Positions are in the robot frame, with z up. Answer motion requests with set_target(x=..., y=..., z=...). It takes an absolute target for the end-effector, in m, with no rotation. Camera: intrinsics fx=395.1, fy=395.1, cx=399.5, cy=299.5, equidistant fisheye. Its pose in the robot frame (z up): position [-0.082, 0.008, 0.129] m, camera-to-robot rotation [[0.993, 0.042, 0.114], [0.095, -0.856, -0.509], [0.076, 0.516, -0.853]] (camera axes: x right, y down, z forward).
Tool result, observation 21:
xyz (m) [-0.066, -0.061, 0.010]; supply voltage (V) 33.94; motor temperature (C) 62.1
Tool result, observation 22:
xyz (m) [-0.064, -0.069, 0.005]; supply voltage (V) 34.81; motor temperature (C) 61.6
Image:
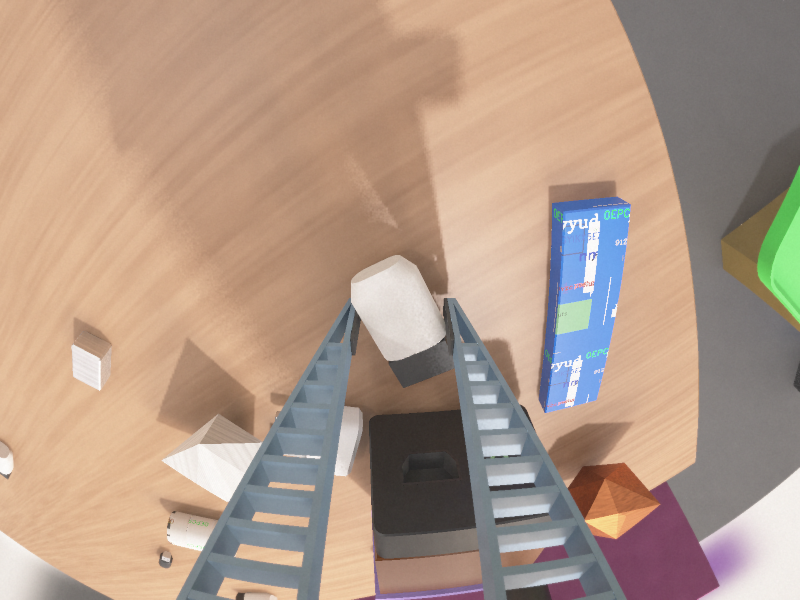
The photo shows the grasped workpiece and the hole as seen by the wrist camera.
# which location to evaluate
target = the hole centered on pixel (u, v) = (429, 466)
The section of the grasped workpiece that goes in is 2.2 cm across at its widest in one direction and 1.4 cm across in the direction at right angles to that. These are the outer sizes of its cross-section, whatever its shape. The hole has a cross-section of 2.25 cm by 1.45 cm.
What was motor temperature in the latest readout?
61.6 C

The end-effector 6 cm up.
set_target(x=-0.064, y=-0.069, z=0.065)

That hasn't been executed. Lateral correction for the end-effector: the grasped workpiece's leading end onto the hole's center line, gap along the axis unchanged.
set_target(x=-0.065, y=-0.069, z=0.023)
